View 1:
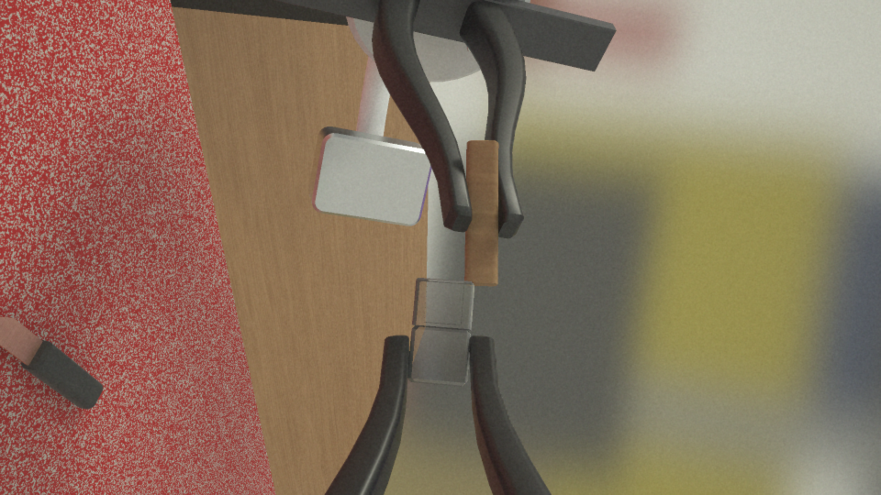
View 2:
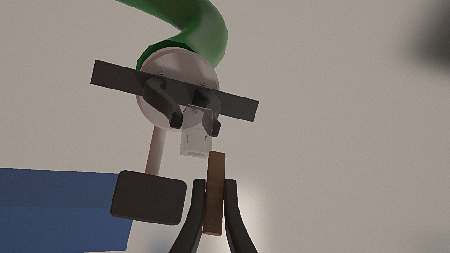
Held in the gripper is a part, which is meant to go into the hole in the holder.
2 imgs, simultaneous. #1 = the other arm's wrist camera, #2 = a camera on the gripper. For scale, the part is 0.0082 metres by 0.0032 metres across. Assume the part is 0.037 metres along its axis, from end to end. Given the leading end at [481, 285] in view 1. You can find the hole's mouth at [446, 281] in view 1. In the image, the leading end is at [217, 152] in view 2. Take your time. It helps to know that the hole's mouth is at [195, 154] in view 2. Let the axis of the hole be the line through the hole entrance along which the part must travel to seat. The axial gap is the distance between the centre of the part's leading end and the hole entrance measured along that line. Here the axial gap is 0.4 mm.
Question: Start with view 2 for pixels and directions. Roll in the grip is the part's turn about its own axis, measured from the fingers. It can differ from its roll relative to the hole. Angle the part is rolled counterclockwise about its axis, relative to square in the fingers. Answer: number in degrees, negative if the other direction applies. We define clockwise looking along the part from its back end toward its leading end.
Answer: -18
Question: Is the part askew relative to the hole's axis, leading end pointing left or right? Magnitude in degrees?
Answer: right, 3°
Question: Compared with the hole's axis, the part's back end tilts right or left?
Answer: left
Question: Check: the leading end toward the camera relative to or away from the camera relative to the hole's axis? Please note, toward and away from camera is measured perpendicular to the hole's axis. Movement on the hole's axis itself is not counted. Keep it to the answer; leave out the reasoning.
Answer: toward
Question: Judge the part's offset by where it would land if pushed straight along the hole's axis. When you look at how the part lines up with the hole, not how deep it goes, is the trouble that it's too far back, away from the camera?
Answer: No
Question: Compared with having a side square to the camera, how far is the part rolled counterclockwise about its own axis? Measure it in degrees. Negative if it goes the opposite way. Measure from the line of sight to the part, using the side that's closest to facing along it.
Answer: -18
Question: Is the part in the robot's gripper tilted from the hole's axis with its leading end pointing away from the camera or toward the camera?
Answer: away
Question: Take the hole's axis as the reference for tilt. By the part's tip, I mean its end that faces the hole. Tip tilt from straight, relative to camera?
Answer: 4° away from the camera.
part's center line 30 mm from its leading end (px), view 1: [482, 168]
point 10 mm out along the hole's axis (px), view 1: [449, 240]
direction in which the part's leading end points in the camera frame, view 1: [-0.02, 0.98, -0.20]
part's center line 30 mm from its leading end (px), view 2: [213, 217]
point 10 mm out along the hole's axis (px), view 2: [195, 174]
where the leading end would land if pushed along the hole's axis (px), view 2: [217, 152]
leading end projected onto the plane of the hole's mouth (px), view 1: [481, 286]
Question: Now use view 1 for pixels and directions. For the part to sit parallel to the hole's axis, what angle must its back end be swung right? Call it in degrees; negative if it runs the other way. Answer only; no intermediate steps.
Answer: 4
